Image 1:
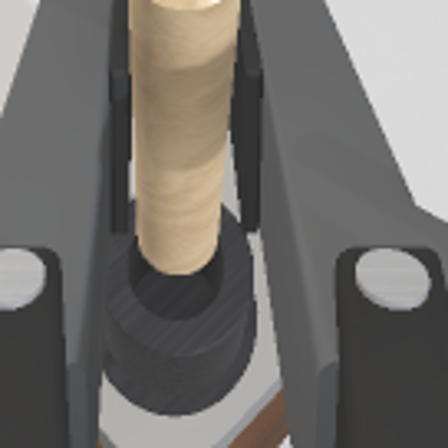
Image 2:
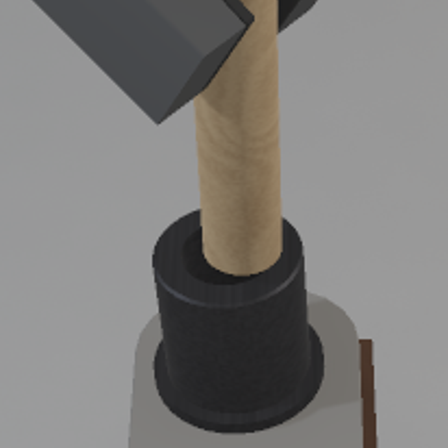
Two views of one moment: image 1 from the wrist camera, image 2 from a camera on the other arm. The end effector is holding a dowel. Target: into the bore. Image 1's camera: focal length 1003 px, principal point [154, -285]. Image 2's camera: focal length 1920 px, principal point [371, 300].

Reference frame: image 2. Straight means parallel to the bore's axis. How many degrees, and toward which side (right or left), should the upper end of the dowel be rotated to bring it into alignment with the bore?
2.1° to the left
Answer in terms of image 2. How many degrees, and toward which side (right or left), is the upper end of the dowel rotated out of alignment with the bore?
2.1° to the right
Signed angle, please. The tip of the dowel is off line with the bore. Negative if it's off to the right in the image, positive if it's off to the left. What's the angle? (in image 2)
2.1°
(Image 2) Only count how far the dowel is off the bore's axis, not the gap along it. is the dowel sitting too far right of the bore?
yes
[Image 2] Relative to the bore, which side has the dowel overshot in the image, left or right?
Right
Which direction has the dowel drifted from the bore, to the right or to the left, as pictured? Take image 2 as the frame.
It has drifted to the right.
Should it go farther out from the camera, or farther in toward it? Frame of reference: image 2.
Farther out from the camera, 2.5 mm.
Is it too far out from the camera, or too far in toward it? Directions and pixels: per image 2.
Too far in toward the camera, 2.5 mm.
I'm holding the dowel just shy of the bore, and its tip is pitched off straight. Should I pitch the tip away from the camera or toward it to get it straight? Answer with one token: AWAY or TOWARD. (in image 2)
TOWARD
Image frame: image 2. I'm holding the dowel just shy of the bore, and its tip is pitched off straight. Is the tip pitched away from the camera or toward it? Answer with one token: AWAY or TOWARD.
AWAY
